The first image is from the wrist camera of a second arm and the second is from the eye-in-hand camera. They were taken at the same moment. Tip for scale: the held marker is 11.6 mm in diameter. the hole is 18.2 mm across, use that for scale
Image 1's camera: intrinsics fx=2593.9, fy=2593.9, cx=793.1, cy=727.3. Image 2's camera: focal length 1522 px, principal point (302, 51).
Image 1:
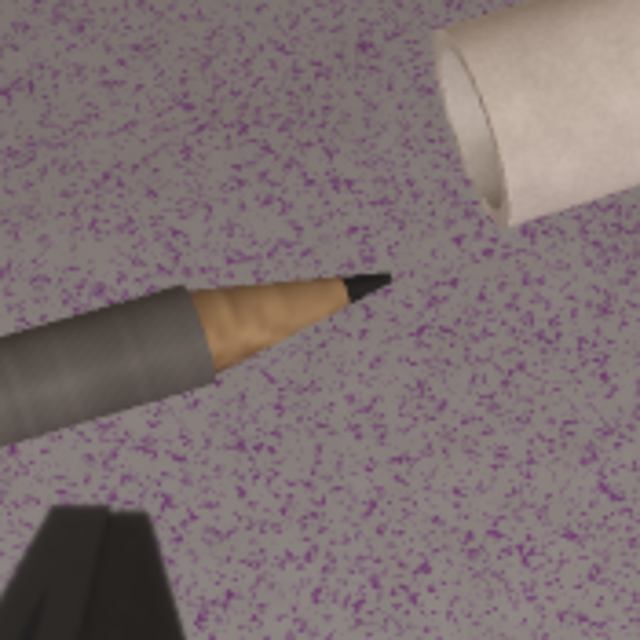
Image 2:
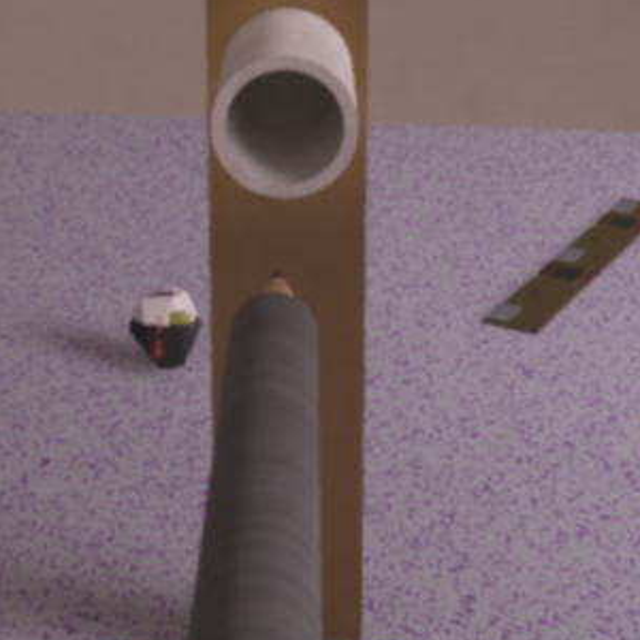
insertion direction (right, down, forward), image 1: [0.91, -0.35, 0.24]
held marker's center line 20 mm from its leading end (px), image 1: (223, 326)
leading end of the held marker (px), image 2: (276, 275)
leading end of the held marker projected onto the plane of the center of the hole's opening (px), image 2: (277, 247)
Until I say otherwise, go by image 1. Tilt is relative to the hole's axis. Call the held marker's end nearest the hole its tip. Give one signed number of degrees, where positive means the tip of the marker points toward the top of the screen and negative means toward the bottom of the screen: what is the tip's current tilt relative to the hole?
-1.7
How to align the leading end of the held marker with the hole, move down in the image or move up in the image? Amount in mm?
12.7 mm up
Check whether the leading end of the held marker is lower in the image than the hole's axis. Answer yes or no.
yes
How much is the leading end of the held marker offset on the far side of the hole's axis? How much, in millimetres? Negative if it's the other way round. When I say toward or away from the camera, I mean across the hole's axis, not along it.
14.6
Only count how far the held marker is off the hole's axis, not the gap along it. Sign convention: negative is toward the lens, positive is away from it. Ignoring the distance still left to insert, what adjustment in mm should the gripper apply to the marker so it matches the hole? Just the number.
-14.6
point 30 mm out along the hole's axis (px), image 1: (209, 212)
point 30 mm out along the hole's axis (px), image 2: (282, 191)
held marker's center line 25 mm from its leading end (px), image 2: (272, 339)
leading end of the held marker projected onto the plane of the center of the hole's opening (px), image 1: (483, 246)
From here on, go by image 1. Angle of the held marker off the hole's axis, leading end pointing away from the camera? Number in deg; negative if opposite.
1.5
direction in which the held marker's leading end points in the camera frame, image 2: [0.00, -0.19, 0.98]
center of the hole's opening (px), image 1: (471, 129)
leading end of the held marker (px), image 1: (391, 277)
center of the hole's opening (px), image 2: (284, 127)
